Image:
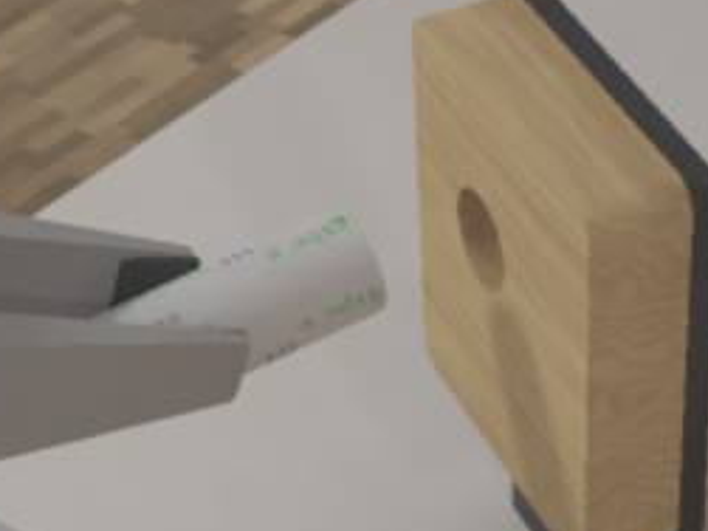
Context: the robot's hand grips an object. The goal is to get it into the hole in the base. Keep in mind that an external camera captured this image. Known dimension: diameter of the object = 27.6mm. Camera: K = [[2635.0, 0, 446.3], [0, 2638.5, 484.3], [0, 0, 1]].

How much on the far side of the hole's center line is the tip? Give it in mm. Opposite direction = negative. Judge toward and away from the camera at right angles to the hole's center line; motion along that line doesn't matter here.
-4

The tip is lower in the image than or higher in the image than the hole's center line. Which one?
Higher

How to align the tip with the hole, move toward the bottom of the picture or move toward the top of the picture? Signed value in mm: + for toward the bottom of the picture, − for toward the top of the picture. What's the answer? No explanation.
+4

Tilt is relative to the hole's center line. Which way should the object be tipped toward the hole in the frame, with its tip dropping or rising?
dropping

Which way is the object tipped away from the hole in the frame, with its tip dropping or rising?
rising

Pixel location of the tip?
(359,259)

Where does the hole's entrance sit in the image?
(480,240)

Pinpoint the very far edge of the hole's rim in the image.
(463,245)

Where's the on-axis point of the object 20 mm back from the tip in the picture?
(287,292)

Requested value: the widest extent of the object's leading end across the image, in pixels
112

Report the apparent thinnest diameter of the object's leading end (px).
31

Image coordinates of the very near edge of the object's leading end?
(374,254)

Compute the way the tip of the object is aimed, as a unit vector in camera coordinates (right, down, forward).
[0.87, -0.42, 0.27]

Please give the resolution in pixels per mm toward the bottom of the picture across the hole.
4.0

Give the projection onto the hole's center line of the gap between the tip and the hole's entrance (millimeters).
33

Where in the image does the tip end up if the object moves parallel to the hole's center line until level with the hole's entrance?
(481,221)
